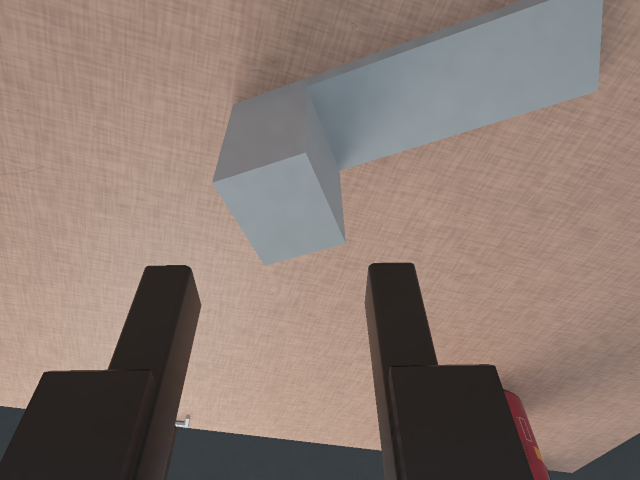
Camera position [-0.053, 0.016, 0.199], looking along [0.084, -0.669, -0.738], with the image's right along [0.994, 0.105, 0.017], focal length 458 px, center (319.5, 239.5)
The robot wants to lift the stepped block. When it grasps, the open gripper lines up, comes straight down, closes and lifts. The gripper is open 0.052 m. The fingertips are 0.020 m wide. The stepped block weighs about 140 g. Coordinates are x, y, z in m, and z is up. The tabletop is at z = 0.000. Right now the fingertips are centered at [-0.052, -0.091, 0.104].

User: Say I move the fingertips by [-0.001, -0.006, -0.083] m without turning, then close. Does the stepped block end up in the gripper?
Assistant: Yes

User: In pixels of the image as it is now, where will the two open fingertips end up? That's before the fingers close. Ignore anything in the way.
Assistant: [230, 156] and [345, 155]

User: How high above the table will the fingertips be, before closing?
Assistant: 0.020 m

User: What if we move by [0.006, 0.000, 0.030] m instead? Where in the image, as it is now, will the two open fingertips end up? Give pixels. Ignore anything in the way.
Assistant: [200, 373] and [399, 370]

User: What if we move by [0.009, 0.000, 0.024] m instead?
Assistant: [214, 355] and [406, 352]
